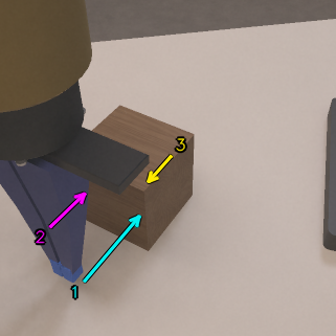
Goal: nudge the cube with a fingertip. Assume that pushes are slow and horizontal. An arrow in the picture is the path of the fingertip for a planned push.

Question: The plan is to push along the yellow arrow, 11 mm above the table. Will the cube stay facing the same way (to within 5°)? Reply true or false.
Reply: true
